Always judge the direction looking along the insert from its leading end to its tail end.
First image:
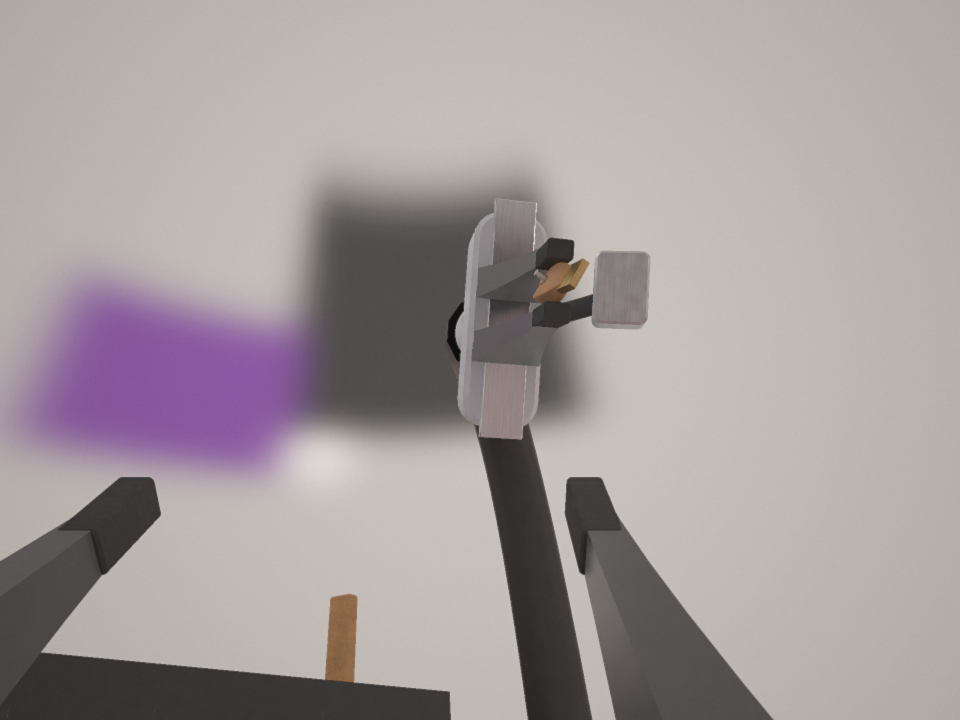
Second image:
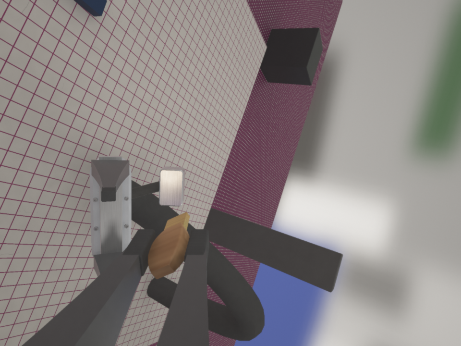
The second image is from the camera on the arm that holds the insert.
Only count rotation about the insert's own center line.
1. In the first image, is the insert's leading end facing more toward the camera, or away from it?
toward
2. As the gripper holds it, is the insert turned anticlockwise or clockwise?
clockwise
